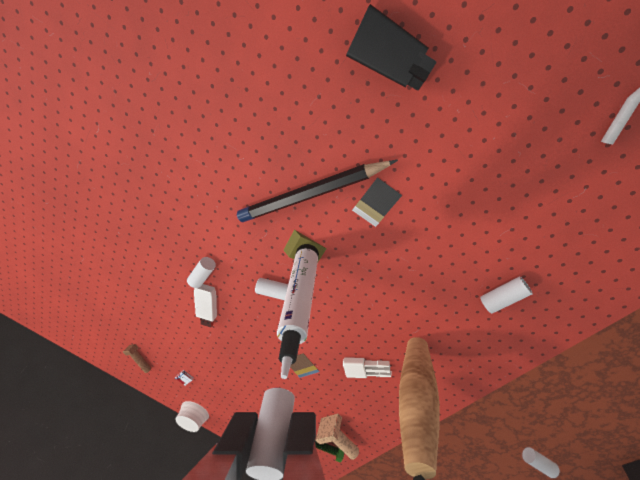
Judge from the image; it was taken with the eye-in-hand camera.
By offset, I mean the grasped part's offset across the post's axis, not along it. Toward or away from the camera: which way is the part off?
Toward the camera
